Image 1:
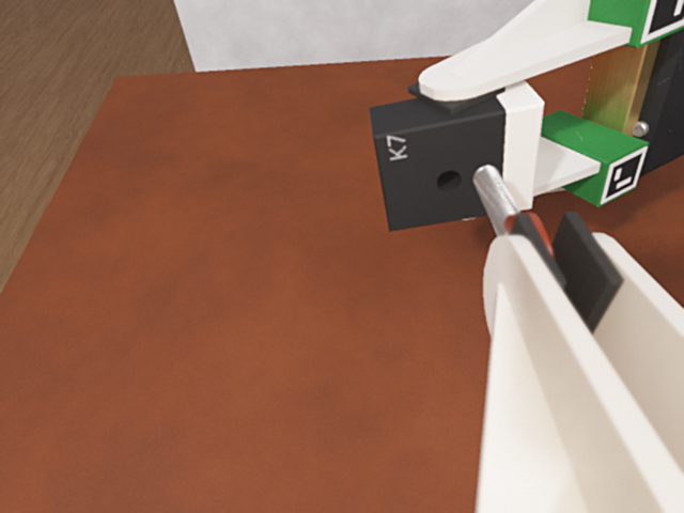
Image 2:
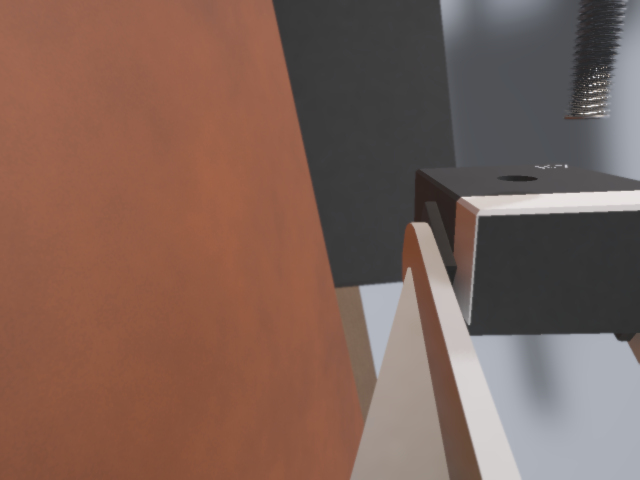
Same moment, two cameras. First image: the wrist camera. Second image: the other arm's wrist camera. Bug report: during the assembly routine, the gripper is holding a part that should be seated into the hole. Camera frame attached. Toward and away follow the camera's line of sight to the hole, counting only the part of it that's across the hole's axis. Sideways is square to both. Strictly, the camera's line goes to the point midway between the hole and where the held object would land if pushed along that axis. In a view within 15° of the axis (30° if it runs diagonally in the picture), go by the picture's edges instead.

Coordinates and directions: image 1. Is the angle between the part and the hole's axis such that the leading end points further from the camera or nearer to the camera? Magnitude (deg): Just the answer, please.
0°
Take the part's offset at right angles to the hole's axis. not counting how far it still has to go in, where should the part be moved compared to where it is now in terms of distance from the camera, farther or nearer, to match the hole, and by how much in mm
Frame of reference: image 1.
farther, 3.9 mm
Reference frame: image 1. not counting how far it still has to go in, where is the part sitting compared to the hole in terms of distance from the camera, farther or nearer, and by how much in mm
nearer, 3.9 mm
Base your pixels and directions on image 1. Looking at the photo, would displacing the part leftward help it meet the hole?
Yes
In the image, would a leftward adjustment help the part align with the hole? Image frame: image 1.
Yes
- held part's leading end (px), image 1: (485, 176)
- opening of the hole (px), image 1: (449, 181)
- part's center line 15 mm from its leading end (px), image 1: (504, 214)
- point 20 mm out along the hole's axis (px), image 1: (465, 228)
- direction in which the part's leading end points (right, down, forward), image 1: [0.00, -0.67, 0.74]
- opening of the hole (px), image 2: (516, 178)
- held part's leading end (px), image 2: (585, 118)
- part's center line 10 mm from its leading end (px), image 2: (596, 45)
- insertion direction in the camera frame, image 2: [0.05, 0.95, 0.30]
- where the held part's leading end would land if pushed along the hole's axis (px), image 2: (576, 183)
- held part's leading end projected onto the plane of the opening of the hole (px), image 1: (475, 155)
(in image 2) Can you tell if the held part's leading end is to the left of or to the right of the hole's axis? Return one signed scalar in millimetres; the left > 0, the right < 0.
-8.7
